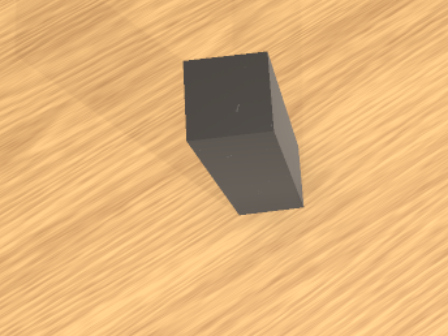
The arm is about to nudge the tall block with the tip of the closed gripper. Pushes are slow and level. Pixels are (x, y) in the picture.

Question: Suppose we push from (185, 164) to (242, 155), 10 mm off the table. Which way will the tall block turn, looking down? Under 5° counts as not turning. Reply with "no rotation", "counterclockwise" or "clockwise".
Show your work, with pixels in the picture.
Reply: In the picture, it goes mostly right.
The center of mass is at (251, 144). Projected to the push's height, it's at (266, 174).
The push's line passes above the center of mass.
Pushing right, above the center of mass, turns it clockwise.
Answer: clockwise
